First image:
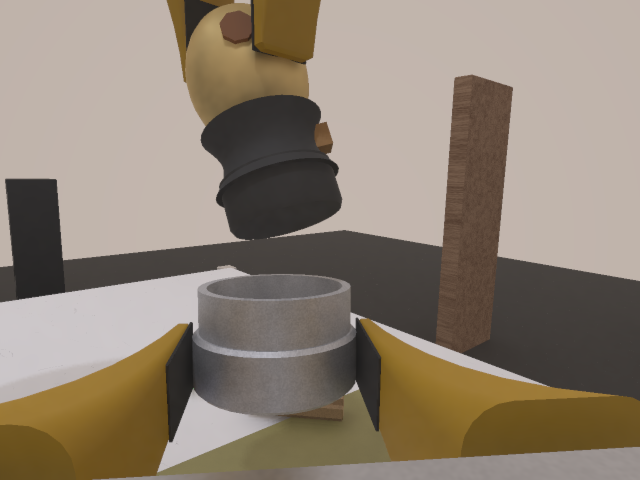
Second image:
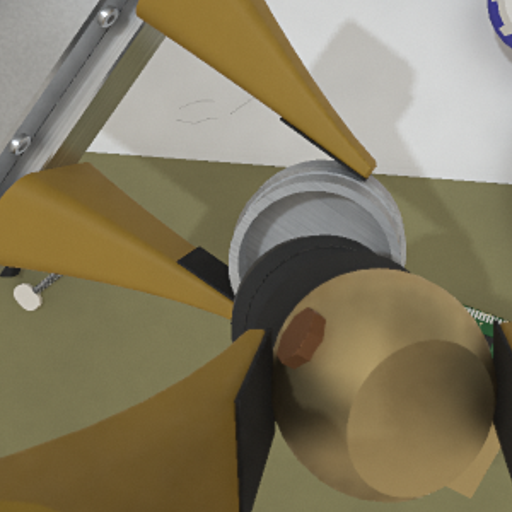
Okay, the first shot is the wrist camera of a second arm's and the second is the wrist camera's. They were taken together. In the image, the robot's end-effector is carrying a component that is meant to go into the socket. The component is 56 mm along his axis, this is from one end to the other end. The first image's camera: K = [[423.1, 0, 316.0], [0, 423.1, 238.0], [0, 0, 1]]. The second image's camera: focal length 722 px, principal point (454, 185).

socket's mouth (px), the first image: (275, 285)
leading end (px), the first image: (288, 221)
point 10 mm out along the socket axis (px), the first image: (275, 245)
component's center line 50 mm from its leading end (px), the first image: (239, 50)
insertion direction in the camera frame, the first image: [0.00, 1.00, 0.06]
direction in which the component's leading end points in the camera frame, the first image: [0.28, 0.94, -0.18]
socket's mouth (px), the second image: (315, 265)
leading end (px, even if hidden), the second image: (306, 306)
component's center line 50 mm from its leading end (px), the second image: (406, 402)
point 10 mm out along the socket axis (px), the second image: (311, 279)
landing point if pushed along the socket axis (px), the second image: (313, 282)
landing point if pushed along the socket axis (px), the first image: (288, 283)
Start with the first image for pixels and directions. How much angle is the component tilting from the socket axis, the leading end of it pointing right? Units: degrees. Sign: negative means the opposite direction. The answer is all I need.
+15
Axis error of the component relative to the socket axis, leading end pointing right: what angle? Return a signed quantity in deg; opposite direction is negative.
+15
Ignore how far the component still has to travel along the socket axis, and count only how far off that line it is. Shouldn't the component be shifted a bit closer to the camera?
Yes
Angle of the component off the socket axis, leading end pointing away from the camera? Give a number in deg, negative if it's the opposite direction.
-16
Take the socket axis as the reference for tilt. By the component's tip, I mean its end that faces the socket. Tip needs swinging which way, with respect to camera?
Away from the camera.
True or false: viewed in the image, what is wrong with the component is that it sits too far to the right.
True
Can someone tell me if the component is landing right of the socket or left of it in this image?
It's landing right of it.
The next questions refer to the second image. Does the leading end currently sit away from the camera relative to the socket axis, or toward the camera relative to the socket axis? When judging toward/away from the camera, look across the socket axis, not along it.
away
